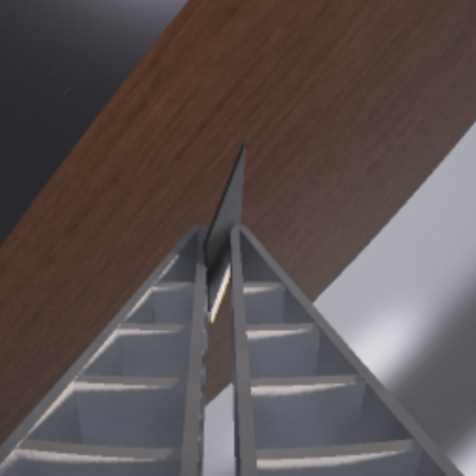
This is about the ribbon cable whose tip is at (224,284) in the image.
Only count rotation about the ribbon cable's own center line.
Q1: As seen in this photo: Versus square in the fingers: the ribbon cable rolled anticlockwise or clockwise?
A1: Clockwise
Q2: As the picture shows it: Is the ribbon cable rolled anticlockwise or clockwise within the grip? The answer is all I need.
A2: Clockwise
